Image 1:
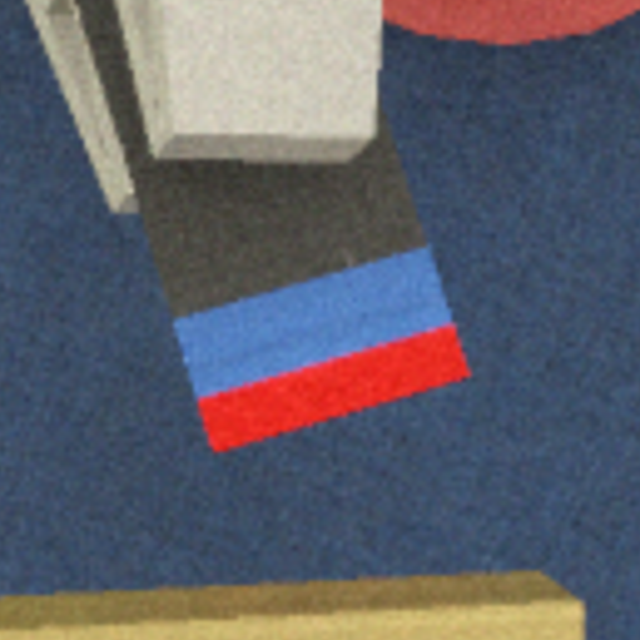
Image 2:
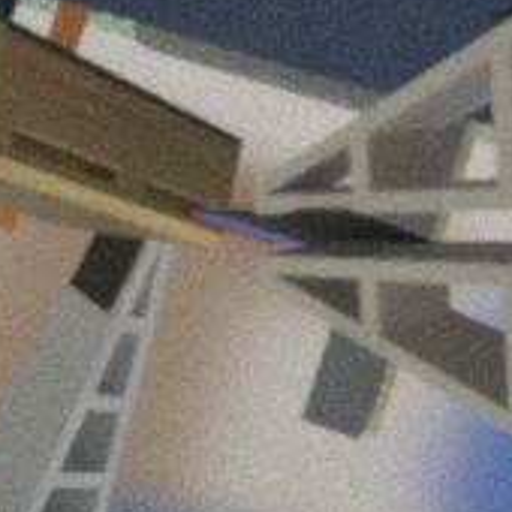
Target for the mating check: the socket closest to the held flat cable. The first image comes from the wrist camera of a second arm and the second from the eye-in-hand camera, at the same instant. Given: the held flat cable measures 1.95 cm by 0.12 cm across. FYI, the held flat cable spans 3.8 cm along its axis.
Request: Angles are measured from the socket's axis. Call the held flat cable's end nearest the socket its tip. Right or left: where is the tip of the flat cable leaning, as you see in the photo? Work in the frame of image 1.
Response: right

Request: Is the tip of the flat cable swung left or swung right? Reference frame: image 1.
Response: It's swung right.

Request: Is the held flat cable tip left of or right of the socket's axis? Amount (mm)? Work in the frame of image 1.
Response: 1.5 mm left

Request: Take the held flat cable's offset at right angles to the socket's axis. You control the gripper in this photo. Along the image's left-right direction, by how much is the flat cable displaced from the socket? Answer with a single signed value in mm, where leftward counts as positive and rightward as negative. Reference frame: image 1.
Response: +1.5 mm

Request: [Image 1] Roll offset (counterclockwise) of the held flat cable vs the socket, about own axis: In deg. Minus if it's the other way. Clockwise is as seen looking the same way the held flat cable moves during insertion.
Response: -0.8

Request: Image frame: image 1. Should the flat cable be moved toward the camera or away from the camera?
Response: away from the camera

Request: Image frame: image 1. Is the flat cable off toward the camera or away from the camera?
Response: toward the camera

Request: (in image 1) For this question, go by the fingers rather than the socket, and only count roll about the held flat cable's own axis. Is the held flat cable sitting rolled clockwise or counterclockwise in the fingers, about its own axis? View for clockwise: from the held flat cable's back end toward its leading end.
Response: Clockwise
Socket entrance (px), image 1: (370, 579)
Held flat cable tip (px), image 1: (342, 414)
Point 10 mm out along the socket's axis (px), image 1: (363, 446)
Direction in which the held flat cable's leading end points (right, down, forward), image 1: [0.30, 0.95, -0.05]
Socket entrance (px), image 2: (184, 202)
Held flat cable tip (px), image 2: (226, 226)
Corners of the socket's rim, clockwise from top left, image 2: (145, 179), (222, 210), (219, 223), (142, 194)
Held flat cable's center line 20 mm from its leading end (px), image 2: (307, 228)
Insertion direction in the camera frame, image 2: [-0.82, -0.10, 0.57]
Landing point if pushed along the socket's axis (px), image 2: (172, 219)
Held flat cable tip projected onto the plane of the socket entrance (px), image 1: (350, 579)

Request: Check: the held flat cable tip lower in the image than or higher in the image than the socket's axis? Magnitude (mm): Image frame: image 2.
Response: 3.2 mm lower

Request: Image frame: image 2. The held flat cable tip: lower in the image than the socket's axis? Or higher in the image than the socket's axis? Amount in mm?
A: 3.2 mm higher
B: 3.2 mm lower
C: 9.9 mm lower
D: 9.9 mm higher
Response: B
